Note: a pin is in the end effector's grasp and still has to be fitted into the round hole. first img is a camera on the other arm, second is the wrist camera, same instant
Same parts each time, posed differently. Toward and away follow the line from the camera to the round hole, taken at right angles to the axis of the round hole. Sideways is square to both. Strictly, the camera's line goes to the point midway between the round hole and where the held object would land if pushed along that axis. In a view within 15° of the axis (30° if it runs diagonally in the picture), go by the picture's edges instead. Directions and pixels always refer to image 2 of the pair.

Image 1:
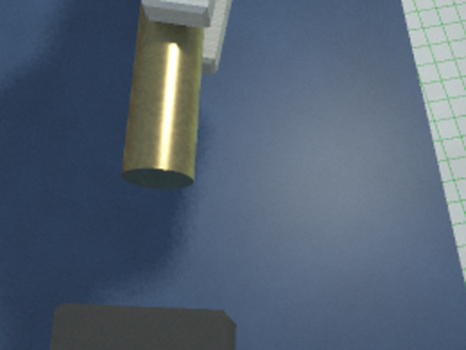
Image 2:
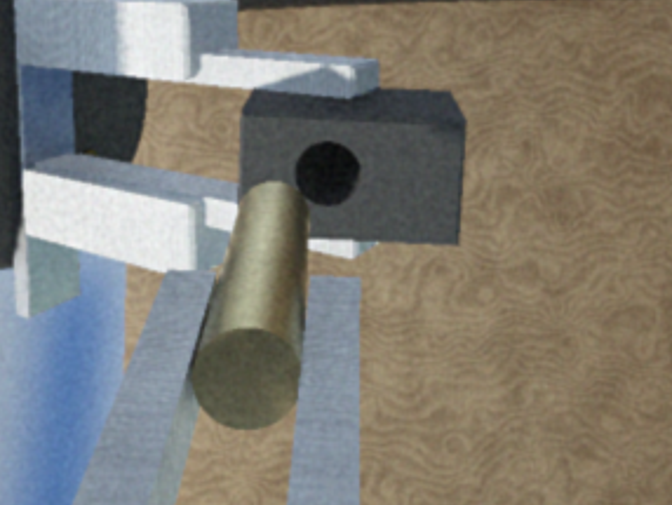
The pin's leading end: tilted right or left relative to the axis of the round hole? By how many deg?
left, 2°

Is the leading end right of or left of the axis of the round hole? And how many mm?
left, 7.5 mm

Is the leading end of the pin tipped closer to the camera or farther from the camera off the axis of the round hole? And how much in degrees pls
closer, 1°

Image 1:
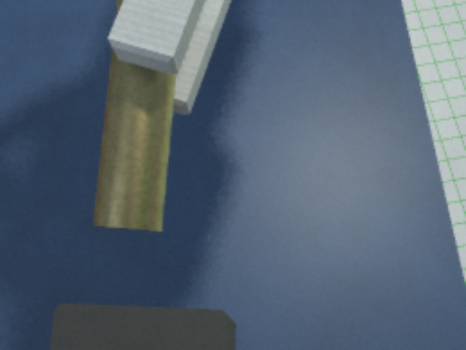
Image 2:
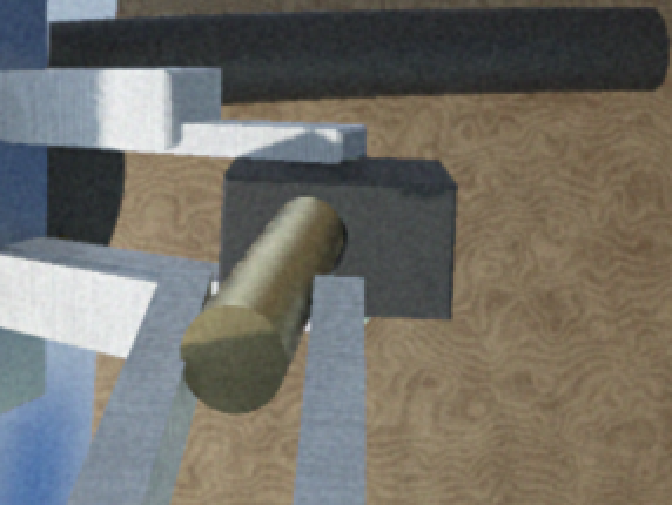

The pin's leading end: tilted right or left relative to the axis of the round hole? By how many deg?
right, 8°

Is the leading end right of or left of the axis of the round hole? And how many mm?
left, 0.6 mm

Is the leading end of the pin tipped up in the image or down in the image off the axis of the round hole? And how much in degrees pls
up, 2°

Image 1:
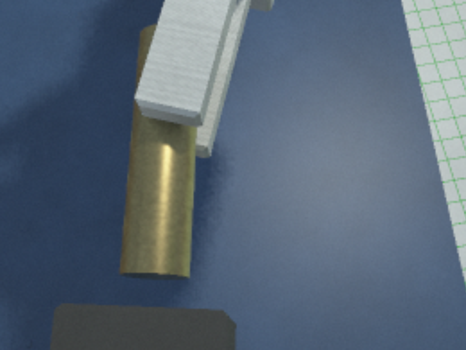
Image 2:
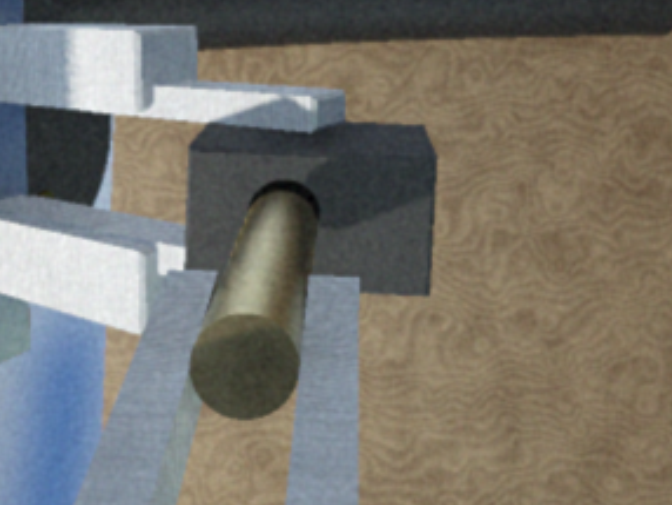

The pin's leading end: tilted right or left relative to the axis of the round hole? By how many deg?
0°

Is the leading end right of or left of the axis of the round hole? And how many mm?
0.0 mm

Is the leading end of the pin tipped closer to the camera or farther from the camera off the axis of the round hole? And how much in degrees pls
0°

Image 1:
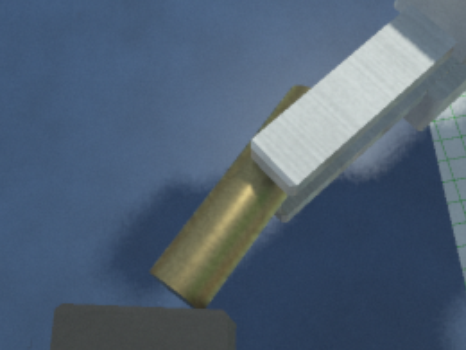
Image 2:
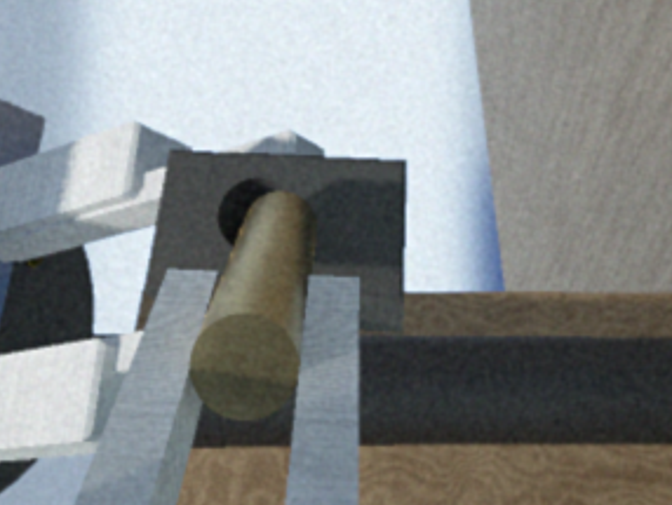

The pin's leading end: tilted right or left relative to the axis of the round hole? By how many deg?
right, 13°

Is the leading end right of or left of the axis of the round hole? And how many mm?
right, 2.9 mm

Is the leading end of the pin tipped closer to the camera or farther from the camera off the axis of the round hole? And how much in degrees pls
farther, 32°

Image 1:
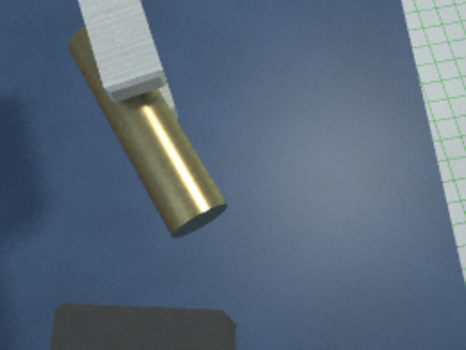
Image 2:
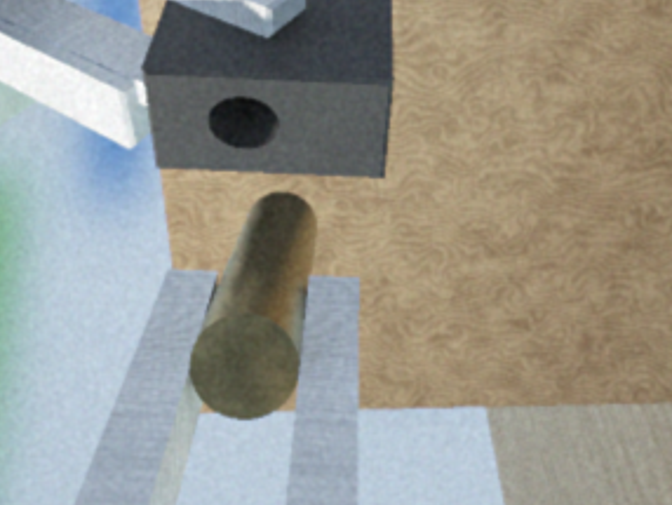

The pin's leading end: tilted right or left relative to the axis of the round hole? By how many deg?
right, 4°

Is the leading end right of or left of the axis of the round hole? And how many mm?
right, 8.4 mm

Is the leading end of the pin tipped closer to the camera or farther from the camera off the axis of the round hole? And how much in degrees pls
farther, 32°

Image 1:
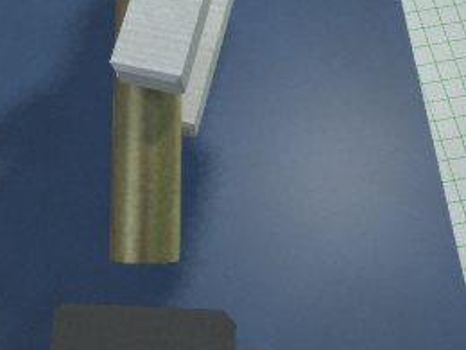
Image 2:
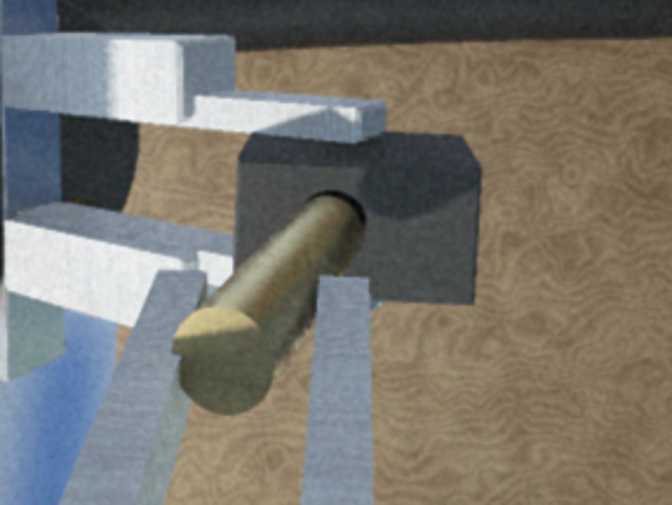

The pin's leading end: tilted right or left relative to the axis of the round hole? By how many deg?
right, 13°

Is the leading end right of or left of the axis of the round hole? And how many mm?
left, 0.6 mm

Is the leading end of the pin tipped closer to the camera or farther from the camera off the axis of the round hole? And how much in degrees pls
0°
